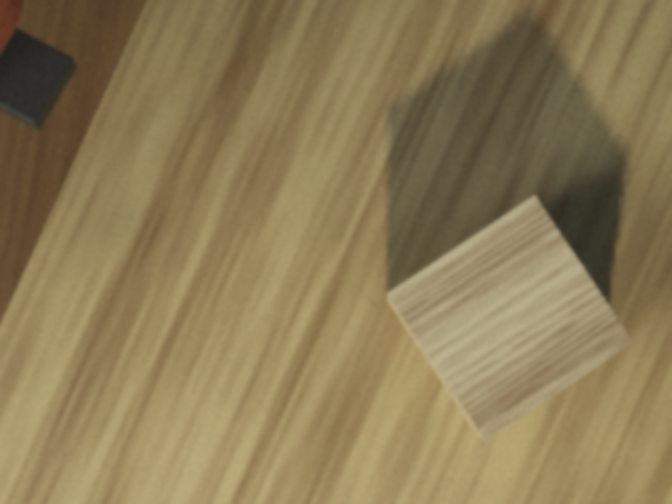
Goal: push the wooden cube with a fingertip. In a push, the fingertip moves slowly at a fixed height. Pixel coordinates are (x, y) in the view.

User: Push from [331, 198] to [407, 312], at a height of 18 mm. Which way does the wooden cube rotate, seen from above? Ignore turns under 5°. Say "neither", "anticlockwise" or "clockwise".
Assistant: anticlockwise
